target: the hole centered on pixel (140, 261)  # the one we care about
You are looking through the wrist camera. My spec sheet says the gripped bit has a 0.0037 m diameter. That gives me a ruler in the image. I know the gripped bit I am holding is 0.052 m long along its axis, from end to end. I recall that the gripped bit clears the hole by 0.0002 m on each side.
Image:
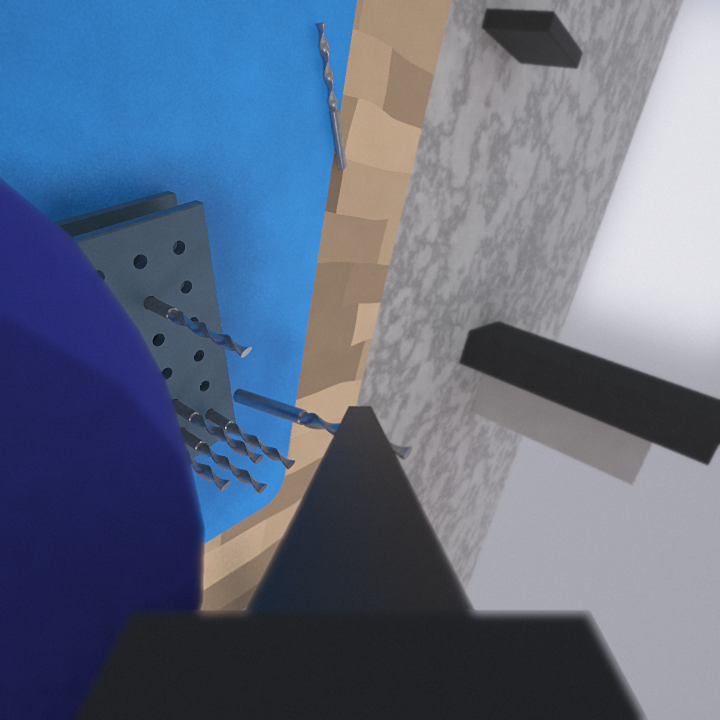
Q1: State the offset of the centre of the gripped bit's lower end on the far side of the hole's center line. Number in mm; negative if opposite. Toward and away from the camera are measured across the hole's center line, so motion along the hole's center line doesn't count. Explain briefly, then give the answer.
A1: Leading end at x=237, y=395, hole at x=140, y=261
Gap along the axis ≈ 35.3 mm
Pushed straight in, it lands at x=155, y=347
Its miss has a component of 55.2 px further from the camera
Scale that way ≈ 3.0 px/mm
Offset = 55.2 / 3.0 = 18.4 mm
So: 18.4

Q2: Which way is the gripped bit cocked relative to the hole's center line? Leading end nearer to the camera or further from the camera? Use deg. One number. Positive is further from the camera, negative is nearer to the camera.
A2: 7

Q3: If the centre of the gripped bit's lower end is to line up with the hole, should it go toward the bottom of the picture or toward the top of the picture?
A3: up

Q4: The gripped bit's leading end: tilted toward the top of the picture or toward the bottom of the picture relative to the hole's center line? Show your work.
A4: Leading end at x=237, y=395
50 mm back along its center line: x=401, y=450
If it were straight, that would be at x=397, y=487
The difference has a component of 35.2 px toward the top of the picture
At about 4.8 px/mm, that's 35.2 / 4.8 = 7.3 mm
Its tail end leans asin(7.3 / 50) = 8° that way, so its leading end points toward the bottom of the picture
So: down
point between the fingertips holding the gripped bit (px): x=359, y=426
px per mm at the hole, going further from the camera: 3.3
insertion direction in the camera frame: [-0.80, -0.36, 0.48]
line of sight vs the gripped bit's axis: 44°
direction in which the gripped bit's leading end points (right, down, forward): [-0.81, -0.19, 0.56]
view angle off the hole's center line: 37°
